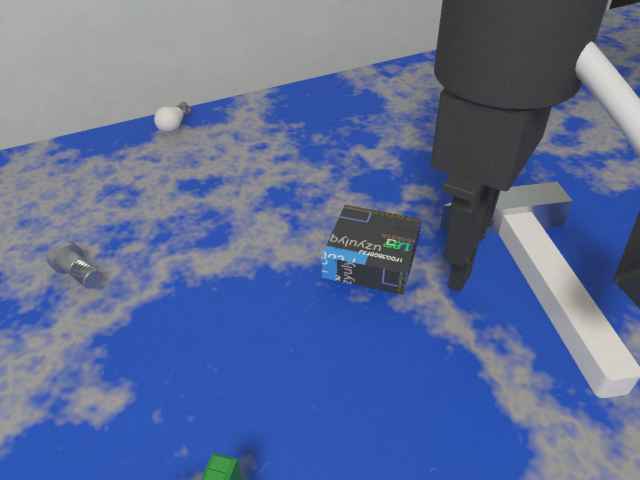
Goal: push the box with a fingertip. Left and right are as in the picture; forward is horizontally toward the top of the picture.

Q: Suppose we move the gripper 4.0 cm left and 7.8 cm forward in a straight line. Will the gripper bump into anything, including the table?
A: Yes.
